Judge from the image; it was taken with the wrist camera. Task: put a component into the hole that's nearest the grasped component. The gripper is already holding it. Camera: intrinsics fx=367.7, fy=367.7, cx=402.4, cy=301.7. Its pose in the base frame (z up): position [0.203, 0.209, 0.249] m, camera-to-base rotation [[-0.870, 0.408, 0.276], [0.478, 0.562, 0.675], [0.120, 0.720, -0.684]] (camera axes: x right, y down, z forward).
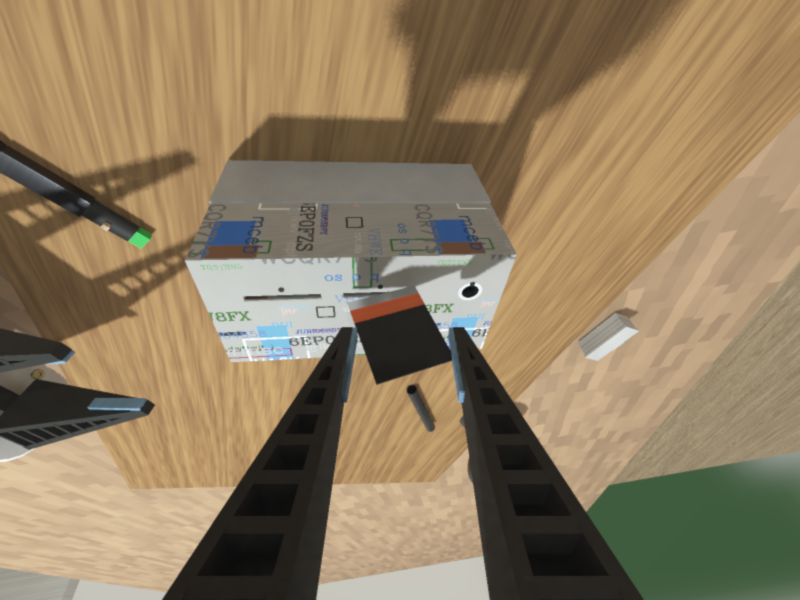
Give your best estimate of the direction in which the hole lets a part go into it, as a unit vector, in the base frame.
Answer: [0.00, 0.00, -1.00]
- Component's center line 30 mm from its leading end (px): (411, 359)
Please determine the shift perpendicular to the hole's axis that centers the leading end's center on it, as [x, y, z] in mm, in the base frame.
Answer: [1.9, 2.4, 0.0]
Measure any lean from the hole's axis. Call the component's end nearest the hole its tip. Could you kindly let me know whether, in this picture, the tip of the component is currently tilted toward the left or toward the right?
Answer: The tip is tilted toward the left.
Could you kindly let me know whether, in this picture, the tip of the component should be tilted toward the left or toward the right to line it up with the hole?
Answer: The tip should be tilted toward the right.
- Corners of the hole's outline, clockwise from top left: (343, 293), (415, 291), (415, 295), (343, 297)
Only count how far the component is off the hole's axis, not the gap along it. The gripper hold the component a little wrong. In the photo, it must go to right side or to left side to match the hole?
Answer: Left side
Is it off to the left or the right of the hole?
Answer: right
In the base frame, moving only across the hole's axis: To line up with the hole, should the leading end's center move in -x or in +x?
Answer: +x
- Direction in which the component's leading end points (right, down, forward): [-0.35, -0.69, 0.64]
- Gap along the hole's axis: 3.1 mm
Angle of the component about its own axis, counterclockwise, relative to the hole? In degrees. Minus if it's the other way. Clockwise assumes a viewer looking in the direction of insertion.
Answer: 4
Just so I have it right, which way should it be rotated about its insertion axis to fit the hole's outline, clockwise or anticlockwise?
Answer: Clockwise
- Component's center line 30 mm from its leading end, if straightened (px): (389, 363)
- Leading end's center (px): (381, 294)
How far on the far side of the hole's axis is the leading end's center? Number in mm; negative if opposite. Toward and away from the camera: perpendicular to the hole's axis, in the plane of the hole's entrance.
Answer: -3.0
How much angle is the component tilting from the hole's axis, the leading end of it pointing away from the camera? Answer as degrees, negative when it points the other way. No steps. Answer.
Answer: -1
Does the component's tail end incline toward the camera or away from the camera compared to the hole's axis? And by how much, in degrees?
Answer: Away, 1 deg
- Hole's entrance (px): (379, 294)
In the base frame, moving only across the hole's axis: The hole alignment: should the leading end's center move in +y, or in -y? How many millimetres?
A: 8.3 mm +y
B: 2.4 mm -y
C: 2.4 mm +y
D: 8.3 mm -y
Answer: C
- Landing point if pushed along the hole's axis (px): (380, 288)
